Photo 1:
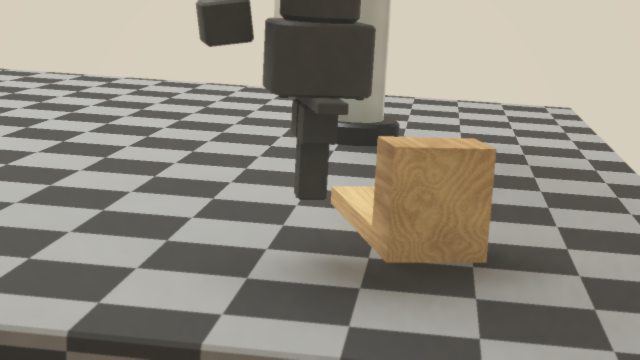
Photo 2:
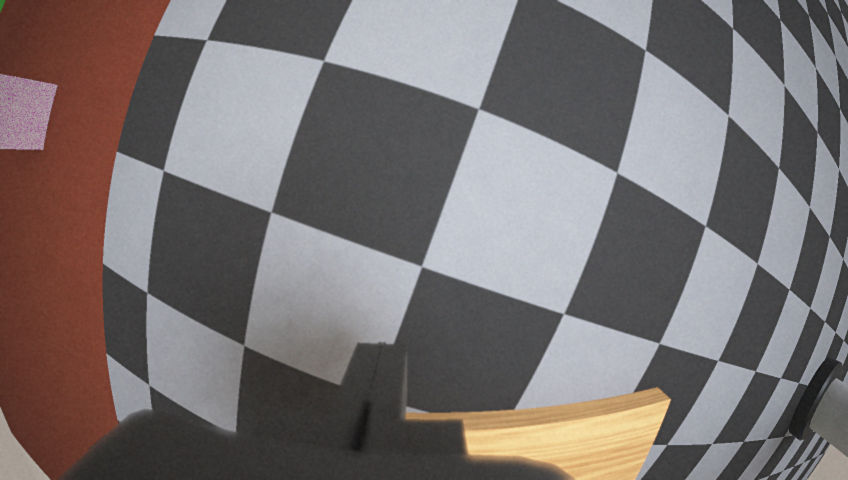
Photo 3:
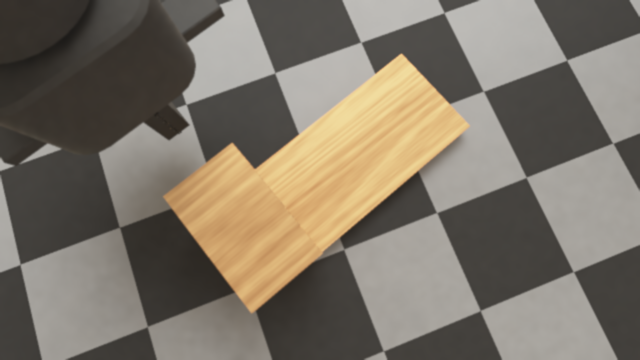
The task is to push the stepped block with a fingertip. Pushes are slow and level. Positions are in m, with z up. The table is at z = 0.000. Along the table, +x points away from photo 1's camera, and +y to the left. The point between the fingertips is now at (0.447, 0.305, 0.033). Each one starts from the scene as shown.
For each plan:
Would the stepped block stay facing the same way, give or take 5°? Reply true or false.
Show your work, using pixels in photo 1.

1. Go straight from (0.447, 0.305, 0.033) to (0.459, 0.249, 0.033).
Center of mass: (416, 204)
Path: (309, 197) to (407, 198)
Looking along the push, its line passes 0.027 m right of the center of mass.
Pushing on the right turns it counterclockwise.
Answer: false

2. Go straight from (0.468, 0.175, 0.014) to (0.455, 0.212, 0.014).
Center of mass: (416, 204)
Path: (531, 234) to (470, 236)
Looking along the push, its line passes 0.040 m left of the center of mass.
Pushing on the left turns it clockwise.
Answer: false

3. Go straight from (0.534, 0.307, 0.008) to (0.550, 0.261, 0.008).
Center of mass: (416, 204)
Path: (306, 206) to (375, 204)
Looking along the push, its line passes 0.066 m left of the center of mass.
Pushing on the left turns it clockwise.
Answer: false
